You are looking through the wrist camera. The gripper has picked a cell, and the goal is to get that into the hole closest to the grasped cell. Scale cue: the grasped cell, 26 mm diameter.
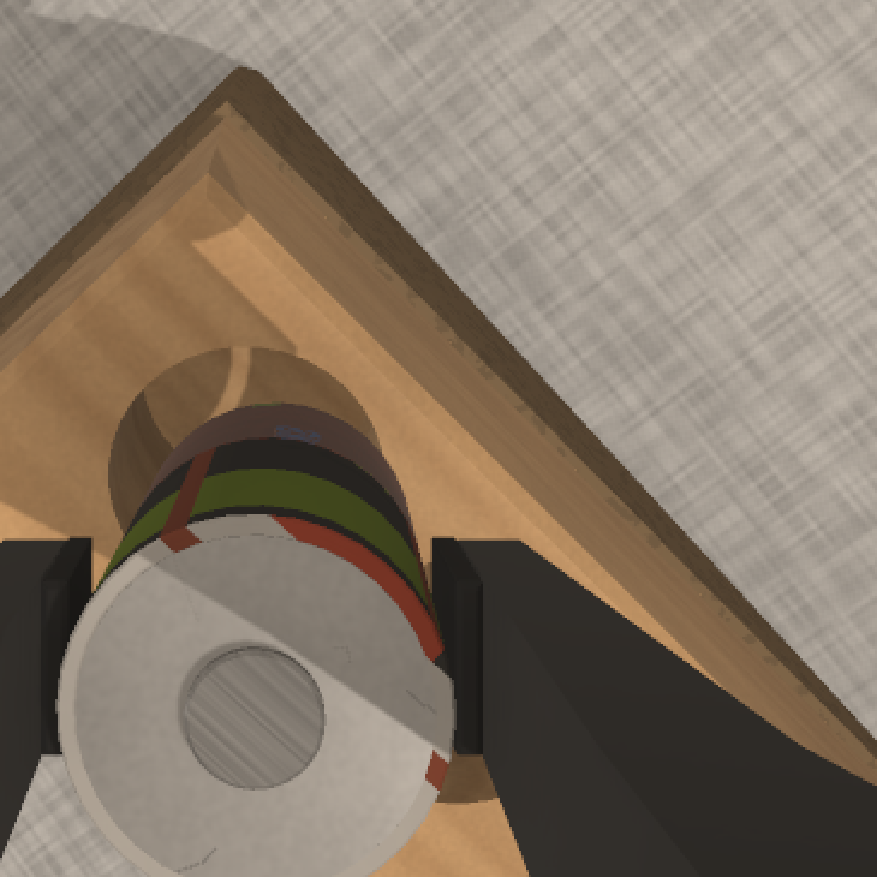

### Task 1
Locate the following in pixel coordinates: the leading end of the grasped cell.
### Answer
[276, 535]
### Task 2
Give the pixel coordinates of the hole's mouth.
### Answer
[246, 479]
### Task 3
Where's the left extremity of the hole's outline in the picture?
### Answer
[108, 468]
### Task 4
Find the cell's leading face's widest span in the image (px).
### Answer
269 px
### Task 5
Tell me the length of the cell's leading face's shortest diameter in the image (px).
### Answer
264 px
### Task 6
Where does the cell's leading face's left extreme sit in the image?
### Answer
[143, 524]
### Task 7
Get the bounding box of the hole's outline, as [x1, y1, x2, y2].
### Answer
[109, 347, 384, 605]
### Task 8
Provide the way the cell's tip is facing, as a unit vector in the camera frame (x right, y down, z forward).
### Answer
[0.04, -0.03, 1.00]
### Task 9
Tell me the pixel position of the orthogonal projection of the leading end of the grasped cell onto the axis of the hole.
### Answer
[242, 515]
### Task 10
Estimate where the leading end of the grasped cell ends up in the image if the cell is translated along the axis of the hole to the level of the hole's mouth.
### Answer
[278, 498]
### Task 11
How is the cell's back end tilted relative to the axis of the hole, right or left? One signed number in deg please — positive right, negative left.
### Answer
-1
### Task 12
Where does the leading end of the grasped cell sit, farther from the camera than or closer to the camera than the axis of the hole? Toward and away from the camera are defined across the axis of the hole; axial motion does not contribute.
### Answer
Farther
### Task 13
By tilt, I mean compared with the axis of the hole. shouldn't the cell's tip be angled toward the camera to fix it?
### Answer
yes
